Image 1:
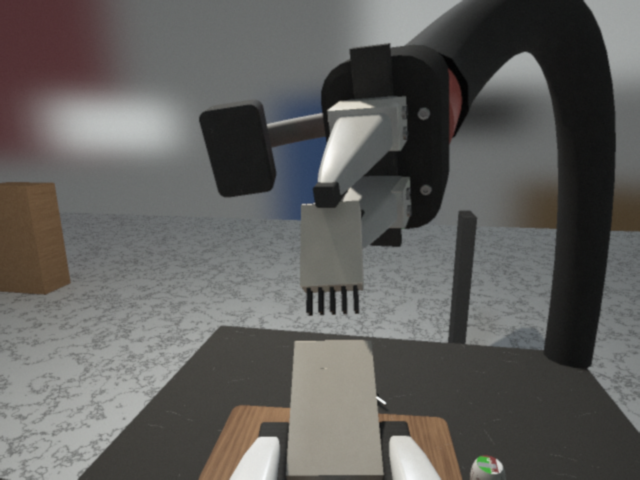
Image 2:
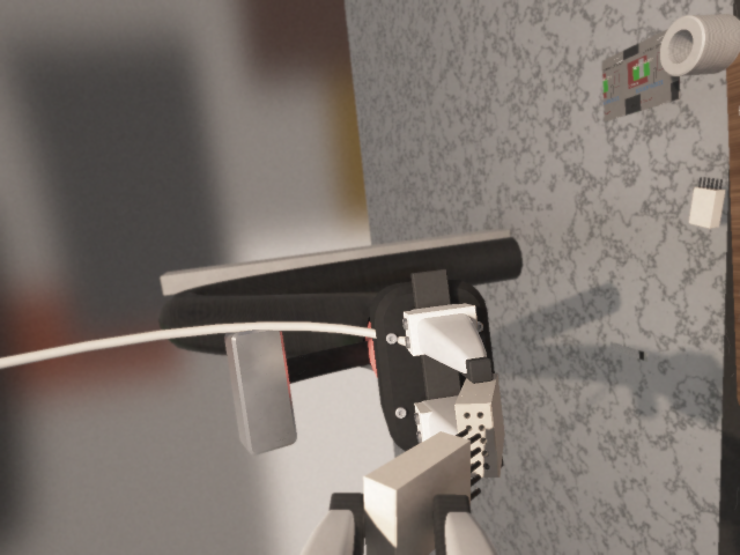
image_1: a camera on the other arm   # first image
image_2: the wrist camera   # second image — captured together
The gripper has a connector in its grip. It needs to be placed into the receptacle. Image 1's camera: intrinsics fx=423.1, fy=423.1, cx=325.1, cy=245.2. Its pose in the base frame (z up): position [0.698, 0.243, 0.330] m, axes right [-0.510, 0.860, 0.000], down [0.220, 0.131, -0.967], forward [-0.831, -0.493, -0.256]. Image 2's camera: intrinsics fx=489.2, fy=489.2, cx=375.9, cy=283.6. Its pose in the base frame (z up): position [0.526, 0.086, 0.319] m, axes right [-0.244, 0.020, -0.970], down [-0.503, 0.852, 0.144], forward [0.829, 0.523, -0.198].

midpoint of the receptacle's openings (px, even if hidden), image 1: [333, 350]
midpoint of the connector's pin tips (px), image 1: [332, 313]
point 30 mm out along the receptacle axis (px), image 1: [332, 270]
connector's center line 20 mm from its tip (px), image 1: [332, 250]
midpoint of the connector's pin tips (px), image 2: [472, 461]
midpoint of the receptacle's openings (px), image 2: [476, 441]
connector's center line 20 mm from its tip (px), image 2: [424, 496]
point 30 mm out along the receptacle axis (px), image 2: [463, 494]
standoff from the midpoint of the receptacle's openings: 12.6 mm
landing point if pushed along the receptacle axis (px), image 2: [477, 441]
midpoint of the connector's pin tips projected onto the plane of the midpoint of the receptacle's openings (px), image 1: [333, 350]
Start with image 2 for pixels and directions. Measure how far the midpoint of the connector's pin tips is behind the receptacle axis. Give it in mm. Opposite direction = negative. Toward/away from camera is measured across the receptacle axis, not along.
0.0
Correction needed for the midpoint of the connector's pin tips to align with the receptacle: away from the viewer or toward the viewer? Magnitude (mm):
0.0 mm
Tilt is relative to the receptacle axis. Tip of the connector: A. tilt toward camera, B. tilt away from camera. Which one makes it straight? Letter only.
B
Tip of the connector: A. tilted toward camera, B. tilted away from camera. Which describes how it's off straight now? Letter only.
A
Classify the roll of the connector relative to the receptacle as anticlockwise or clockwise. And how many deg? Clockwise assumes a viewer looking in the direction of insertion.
8° clockwise
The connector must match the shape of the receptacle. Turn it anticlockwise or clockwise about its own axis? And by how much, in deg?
8° anticlockwise
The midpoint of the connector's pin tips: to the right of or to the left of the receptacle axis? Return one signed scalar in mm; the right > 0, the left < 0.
+0.1
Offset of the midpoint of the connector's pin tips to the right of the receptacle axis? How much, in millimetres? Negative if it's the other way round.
+0.1
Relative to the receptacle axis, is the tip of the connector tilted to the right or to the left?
right
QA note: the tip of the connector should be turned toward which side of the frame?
Left
